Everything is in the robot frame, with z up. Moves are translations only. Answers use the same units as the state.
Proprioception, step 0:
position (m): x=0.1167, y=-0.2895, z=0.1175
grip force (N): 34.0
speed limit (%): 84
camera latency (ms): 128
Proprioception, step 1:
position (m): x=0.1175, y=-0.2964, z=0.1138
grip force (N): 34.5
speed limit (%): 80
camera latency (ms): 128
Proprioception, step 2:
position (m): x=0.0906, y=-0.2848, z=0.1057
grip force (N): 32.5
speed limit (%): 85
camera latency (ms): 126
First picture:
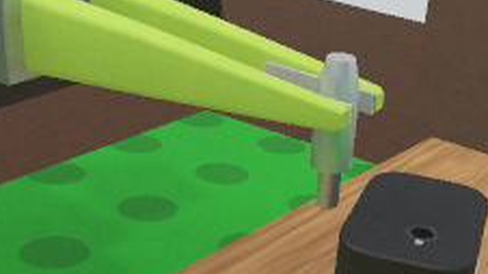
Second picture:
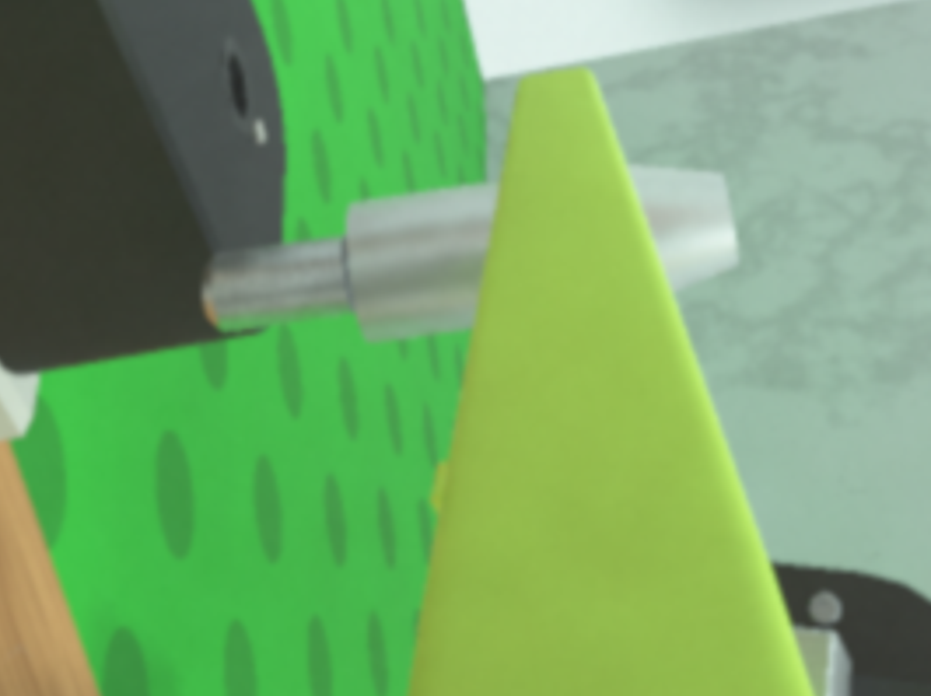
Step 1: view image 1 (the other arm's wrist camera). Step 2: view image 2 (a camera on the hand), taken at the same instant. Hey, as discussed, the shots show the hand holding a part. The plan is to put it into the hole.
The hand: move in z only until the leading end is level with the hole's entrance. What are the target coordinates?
x=0.0906, y=-0.2848, z=0.1055
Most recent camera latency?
126 ms
